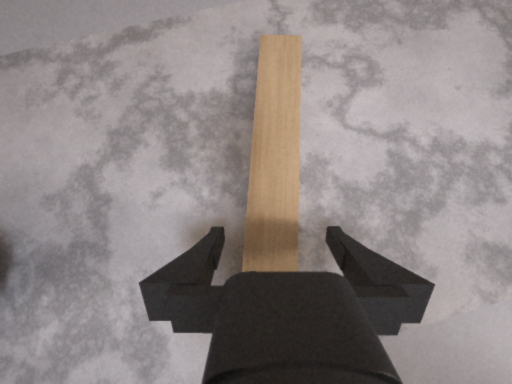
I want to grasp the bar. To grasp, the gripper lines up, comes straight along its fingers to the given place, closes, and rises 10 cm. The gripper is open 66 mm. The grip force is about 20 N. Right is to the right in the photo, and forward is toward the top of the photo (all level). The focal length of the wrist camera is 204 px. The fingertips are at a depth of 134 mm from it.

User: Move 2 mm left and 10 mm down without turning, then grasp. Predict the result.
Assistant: It's held firmly, and lifts cleanly.

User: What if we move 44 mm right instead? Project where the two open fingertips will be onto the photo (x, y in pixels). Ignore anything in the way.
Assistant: (291, 233) and (394, 233)

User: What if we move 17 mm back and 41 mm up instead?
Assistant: (207, 268) and (358, 269)
